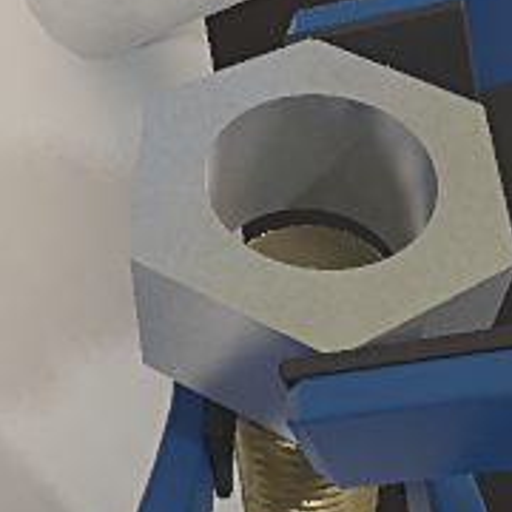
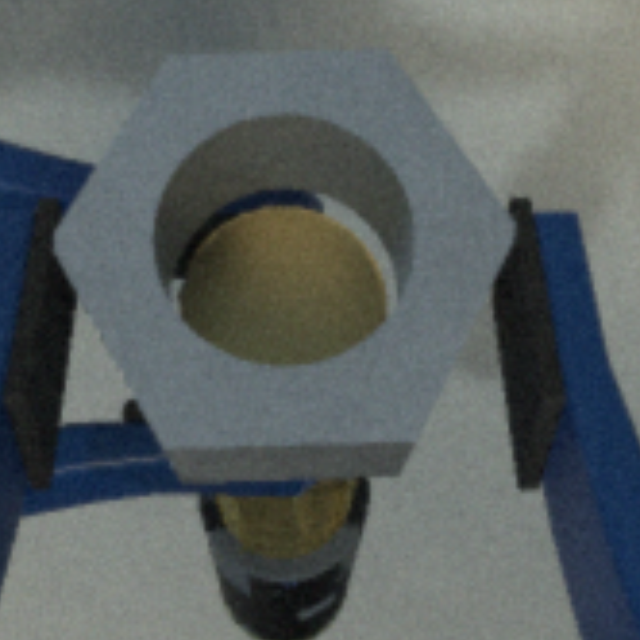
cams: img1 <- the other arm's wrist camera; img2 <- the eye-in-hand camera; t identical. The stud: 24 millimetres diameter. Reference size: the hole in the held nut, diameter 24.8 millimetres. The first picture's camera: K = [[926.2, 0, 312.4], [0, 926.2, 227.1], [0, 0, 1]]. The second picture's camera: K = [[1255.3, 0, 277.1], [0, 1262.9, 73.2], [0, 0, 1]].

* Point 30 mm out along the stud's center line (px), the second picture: (283, 181)
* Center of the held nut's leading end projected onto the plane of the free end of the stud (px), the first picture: (307, 293)
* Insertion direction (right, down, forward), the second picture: [0.00, 0.51, 0.86]
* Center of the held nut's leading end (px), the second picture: (284, 295)
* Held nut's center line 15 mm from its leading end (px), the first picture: (317, 208)

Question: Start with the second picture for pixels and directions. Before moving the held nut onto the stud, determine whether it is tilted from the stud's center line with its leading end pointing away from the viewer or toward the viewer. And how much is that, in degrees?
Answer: 4° away

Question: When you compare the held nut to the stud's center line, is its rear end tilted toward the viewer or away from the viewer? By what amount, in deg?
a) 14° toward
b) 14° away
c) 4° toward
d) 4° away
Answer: c
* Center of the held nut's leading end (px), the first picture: (307, 285)
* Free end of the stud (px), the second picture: (283, 300)
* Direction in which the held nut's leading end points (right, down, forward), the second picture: [0.01, 0.44, 0.90]
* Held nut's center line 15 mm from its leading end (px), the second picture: (284, 252)
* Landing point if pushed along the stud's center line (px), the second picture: (284, 301)
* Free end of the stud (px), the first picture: (307, 294)
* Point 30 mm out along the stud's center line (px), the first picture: (305, 121)

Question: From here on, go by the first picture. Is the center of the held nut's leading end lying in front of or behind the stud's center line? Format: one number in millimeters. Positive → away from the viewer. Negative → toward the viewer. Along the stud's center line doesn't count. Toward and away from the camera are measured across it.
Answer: 0.1
